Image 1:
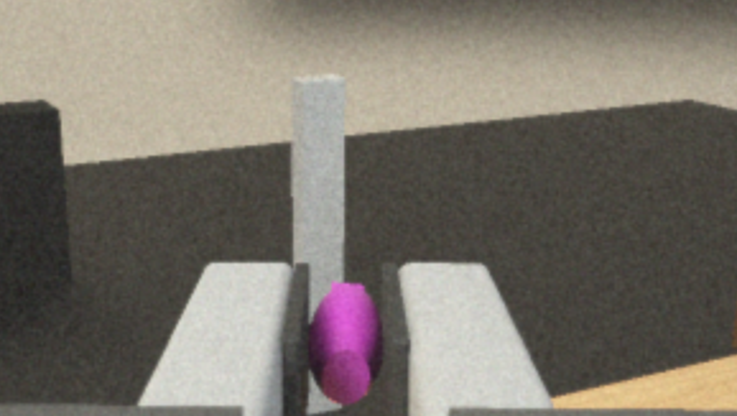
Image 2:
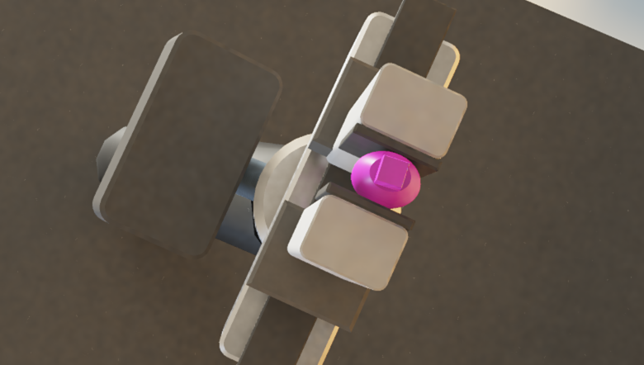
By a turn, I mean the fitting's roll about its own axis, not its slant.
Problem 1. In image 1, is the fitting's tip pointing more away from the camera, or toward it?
away
